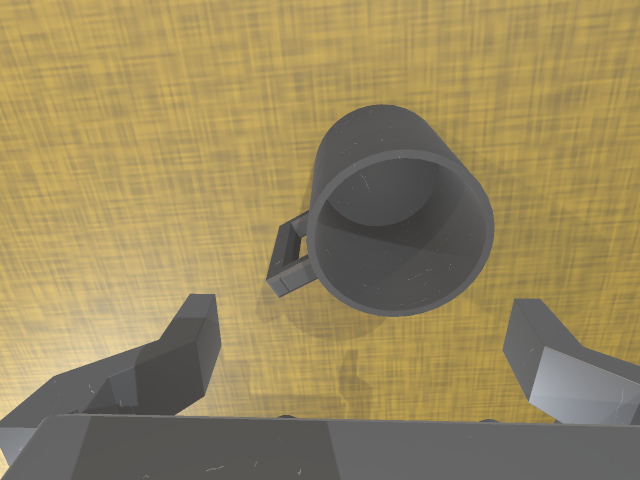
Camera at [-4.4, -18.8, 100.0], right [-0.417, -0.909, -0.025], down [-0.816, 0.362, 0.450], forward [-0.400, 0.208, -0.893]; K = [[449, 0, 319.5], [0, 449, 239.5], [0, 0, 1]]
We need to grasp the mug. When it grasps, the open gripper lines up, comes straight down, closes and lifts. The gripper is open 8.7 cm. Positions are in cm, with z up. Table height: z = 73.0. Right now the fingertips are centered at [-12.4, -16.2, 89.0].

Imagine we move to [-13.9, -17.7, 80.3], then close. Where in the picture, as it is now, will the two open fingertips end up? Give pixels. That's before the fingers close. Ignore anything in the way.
[301, 222] and [483, 224]

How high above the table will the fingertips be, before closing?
7.3 cm

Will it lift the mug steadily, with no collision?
Yes.

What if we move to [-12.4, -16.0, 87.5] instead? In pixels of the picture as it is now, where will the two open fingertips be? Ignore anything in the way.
[221, 293] and [482, 297]

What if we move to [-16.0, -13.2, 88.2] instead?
[200, 407] and [440, 411]
